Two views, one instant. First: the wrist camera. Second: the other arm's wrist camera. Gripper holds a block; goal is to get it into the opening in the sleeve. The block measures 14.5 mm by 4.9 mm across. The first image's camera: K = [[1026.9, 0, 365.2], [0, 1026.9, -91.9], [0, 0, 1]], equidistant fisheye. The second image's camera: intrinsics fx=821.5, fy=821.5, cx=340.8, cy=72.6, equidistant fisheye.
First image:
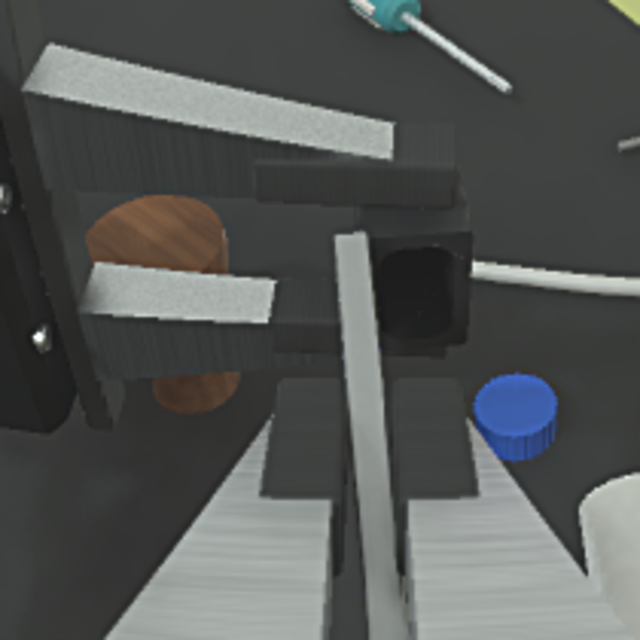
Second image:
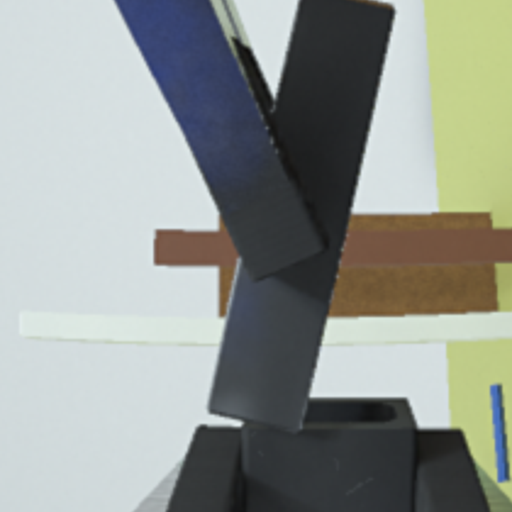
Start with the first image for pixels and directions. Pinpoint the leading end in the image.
(352, 255)

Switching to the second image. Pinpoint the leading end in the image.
(253, 420)

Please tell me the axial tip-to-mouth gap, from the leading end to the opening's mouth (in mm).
1.6 mm

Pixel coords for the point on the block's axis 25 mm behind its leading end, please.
(288, 263)

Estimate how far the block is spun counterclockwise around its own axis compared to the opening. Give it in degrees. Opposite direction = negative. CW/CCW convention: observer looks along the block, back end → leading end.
1.9

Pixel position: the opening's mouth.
(329, 412)

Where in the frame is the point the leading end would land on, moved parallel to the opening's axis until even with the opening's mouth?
(253, 430)

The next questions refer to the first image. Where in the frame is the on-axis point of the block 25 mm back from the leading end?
(365, 400)

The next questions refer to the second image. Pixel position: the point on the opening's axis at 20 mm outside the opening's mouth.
(330, 293)

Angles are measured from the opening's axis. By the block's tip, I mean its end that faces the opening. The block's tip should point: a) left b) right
b

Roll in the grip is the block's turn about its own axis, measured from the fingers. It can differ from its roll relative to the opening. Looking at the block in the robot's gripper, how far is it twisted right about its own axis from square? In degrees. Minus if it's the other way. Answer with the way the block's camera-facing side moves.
2.3

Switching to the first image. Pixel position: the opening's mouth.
(417, 295)

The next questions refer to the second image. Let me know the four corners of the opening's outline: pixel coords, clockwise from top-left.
(265, 400), (393, 401), (399, 423), (260, 422)

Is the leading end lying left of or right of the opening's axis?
left

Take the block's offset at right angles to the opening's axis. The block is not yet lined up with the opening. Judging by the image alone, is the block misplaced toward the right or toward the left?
Toward the left

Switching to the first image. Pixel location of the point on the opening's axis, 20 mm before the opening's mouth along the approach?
(431, 389)

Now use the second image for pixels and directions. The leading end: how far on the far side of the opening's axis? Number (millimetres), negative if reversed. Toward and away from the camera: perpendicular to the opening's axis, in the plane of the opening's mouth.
-9.7

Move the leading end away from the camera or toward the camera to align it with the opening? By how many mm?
away, 9.7 mm

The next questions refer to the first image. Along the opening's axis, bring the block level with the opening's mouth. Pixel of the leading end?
(351, 248)

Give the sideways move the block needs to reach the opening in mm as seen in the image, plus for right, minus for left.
+9.4 mm

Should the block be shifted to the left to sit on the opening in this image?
No
